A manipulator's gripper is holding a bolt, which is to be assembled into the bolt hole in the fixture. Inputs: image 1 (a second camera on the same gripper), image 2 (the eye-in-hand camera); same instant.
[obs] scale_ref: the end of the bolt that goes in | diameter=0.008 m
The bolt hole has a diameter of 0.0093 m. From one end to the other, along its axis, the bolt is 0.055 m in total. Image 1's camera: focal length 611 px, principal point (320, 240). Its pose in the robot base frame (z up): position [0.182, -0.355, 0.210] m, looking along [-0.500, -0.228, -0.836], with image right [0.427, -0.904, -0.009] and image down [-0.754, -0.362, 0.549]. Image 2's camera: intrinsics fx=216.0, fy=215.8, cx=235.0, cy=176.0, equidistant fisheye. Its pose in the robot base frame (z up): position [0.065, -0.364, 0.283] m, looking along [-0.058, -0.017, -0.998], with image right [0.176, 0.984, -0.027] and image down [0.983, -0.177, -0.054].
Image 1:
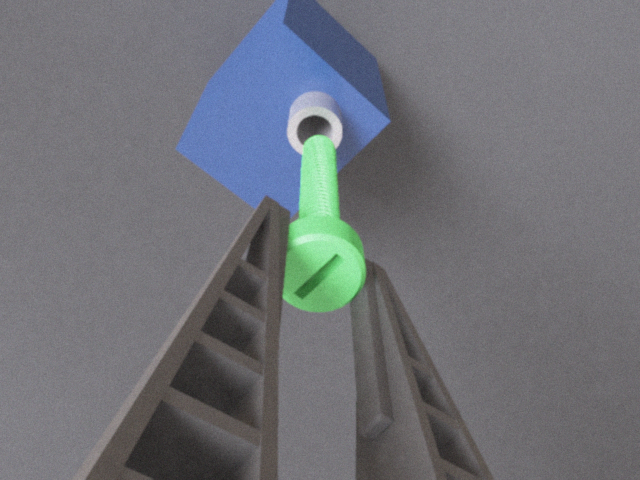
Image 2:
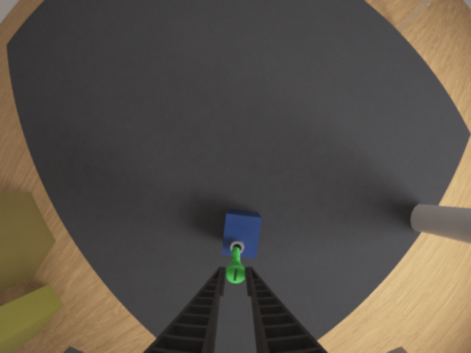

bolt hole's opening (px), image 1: (314, 132)
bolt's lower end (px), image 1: (319, 150)
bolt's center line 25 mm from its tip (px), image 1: (319, 195)
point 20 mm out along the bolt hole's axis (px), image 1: (313, 168)
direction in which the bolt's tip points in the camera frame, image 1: [0.00, -0.50, 0.87]
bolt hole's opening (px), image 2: (237, 247)
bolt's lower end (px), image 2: (235, 250)
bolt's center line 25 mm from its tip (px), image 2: (235, 260)
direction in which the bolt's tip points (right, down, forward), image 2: [0.00, 0.00, 1.00]
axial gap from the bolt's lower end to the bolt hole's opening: 9 mm
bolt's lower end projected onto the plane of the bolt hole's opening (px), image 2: (235, 248)
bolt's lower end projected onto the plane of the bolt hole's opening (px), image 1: (319, 134)
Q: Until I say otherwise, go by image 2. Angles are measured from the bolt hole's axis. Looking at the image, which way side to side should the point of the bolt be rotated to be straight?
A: Right
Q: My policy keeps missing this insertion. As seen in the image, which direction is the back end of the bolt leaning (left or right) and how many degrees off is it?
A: Right, 1.8 degrees
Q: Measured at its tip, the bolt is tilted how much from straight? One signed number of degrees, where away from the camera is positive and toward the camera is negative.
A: -3.0°
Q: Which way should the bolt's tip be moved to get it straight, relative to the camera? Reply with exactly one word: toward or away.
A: away
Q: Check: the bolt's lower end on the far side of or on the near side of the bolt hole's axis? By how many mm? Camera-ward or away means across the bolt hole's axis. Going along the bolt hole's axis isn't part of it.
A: 0 mm
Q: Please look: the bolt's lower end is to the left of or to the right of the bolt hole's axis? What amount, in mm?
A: 1 mm left
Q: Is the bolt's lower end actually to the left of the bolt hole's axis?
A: yes
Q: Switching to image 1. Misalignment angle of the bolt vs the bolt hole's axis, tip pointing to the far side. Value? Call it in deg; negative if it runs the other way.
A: 3.5
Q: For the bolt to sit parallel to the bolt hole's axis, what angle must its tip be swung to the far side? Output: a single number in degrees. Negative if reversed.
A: -3.5
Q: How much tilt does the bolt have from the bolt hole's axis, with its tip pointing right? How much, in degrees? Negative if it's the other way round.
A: -0.4
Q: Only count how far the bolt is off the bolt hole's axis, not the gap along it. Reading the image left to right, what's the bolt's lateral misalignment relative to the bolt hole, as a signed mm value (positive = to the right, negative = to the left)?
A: +1 mm
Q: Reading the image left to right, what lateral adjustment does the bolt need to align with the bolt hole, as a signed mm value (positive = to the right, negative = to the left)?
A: -1 mm
